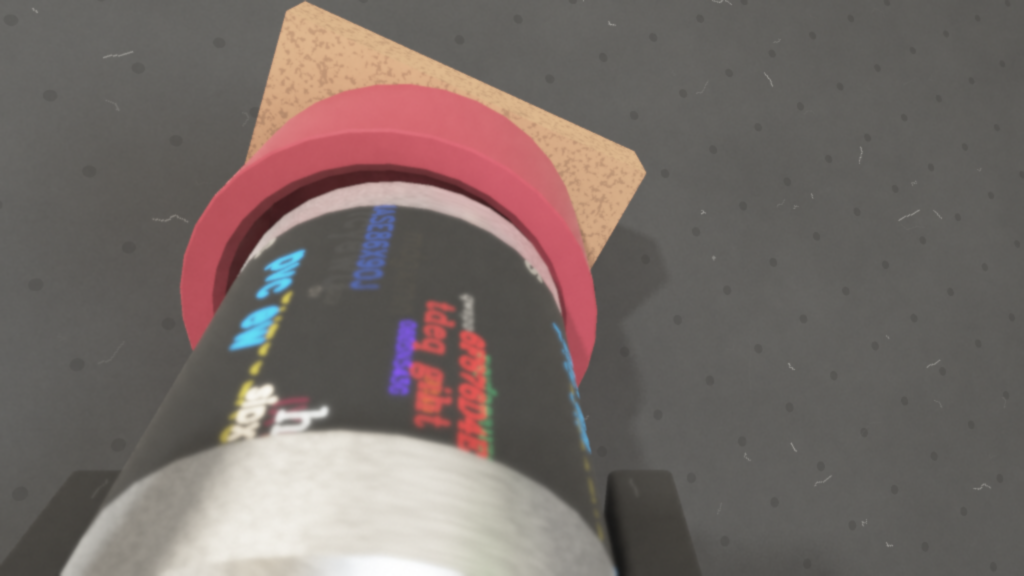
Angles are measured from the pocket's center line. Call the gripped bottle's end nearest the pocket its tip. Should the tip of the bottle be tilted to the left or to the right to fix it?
The tip should be tilted to the right.

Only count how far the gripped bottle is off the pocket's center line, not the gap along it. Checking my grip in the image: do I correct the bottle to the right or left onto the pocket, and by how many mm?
Left, 1.6 mm

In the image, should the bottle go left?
Yes

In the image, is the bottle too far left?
No

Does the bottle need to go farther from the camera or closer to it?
Farther from the camera, by 3.7 mm.
